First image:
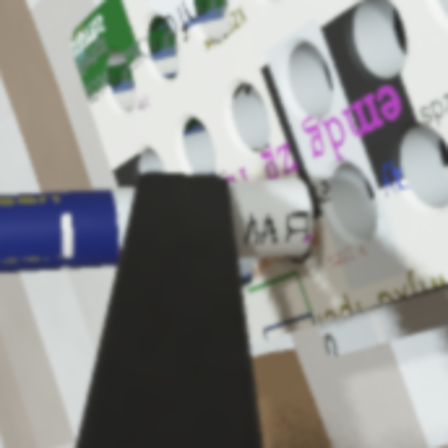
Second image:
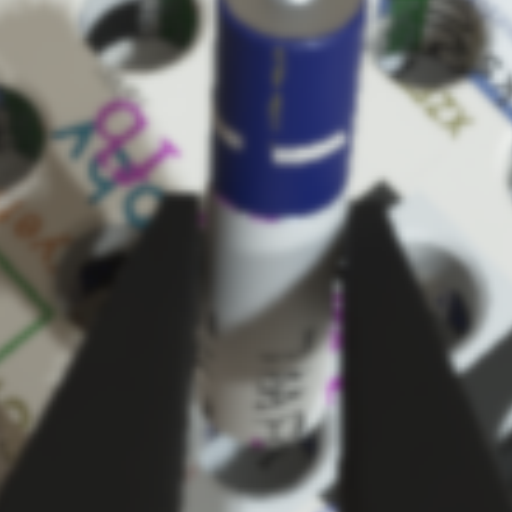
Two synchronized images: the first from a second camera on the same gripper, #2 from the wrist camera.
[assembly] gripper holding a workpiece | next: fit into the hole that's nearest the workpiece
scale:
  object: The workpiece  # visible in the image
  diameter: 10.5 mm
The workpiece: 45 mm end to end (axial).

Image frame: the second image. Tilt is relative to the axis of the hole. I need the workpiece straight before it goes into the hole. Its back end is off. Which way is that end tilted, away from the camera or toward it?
Away from the camera.

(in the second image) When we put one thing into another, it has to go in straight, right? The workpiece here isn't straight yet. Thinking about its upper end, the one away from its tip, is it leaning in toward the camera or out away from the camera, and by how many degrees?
Out away from the camera, 20 degrees.
